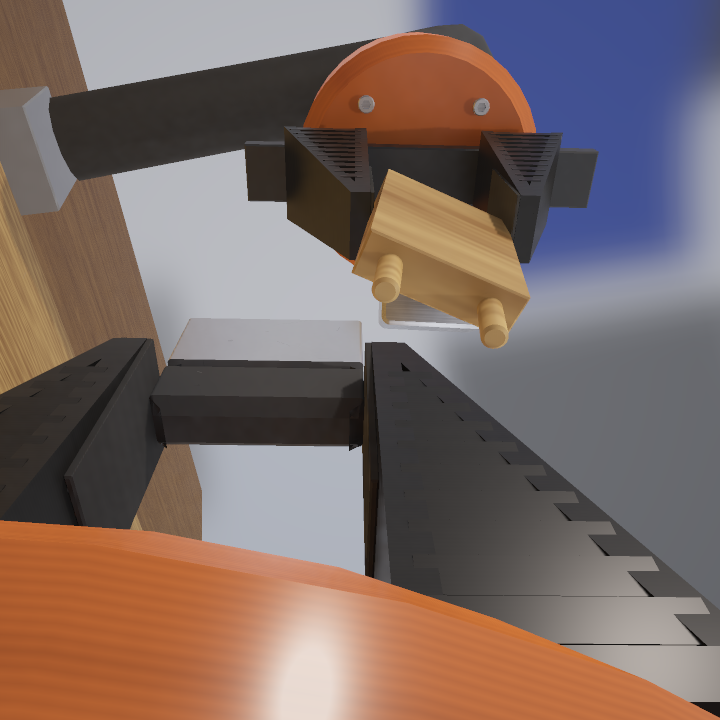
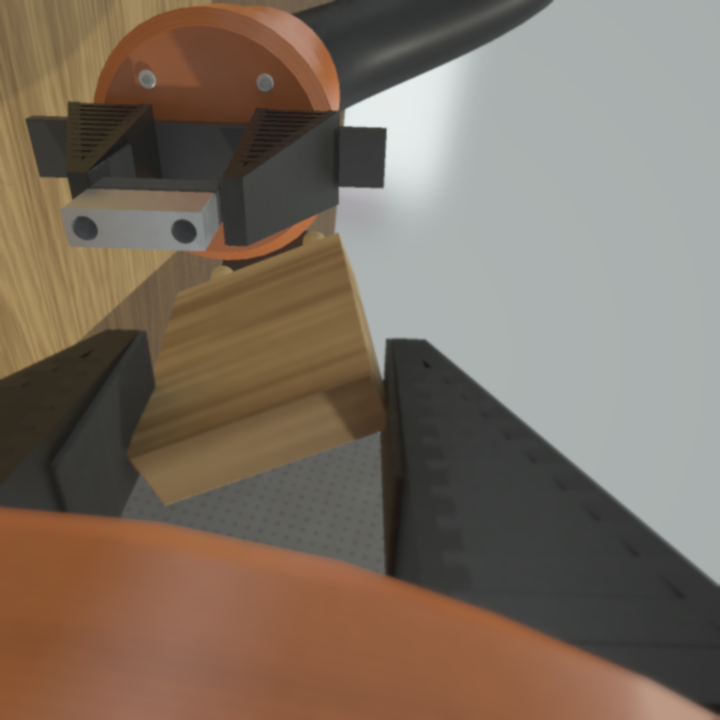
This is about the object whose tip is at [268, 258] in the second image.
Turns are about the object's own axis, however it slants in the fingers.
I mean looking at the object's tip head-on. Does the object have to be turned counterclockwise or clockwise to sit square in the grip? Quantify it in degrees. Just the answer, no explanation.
21 deg counterclockwise

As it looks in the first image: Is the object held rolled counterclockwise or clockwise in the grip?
Clockwise
